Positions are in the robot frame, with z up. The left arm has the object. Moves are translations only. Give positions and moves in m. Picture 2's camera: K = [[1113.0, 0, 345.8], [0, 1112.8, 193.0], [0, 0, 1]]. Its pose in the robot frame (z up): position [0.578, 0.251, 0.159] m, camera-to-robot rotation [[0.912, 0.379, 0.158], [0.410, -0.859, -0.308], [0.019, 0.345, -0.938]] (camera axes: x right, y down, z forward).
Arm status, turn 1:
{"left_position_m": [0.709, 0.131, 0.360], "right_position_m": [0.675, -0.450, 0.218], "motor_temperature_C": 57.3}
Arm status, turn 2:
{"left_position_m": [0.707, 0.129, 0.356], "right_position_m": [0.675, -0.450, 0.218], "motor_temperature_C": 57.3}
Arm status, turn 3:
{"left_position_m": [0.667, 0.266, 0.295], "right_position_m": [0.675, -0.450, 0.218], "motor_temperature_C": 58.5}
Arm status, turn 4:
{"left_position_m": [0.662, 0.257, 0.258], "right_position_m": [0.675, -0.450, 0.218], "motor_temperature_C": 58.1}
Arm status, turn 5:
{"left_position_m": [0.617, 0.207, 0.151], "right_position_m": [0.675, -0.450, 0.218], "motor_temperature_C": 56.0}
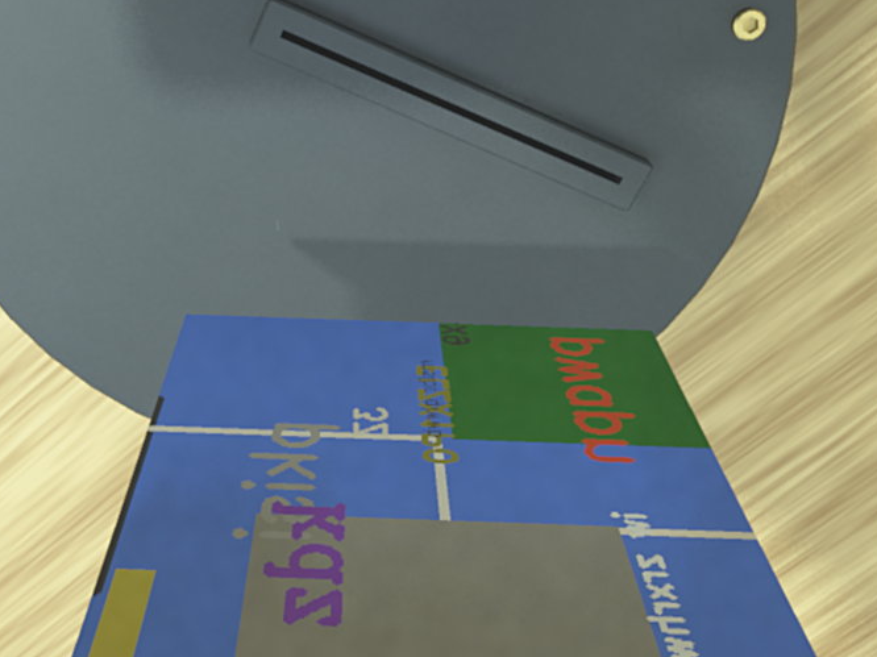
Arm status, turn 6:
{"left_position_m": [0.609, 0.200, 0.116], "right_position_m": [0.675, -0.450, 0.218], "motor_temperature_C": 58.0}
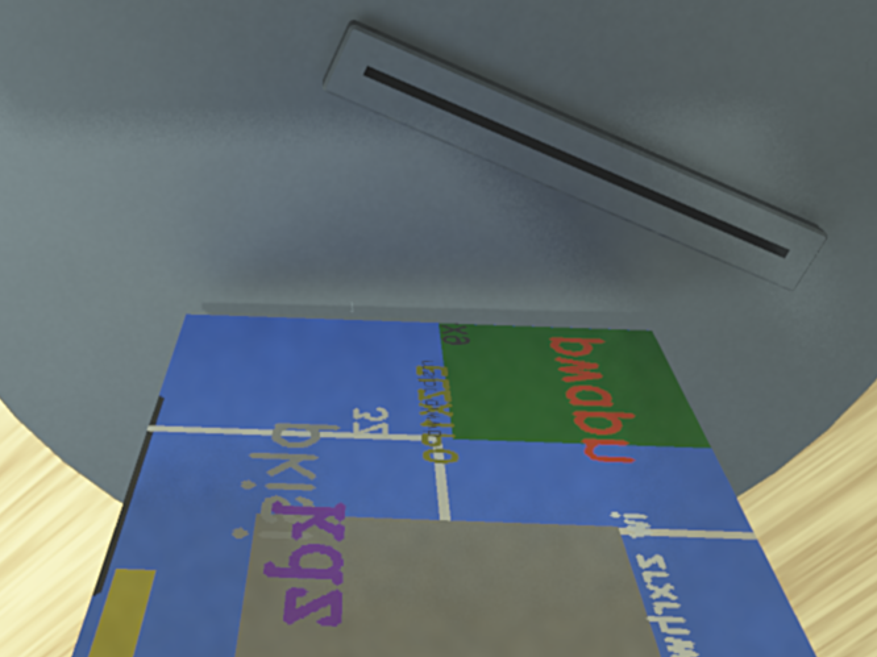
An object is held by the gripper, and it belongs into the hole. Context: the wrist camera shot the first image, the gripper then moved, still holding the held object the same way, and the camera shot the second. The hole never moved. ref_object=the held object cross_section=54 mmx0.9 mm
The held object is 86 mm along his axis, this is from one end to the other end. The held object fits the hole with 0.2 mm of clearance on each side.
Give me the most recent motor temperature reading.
58.0 C

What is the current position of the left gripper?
[0.609, 0.200, 0.116]
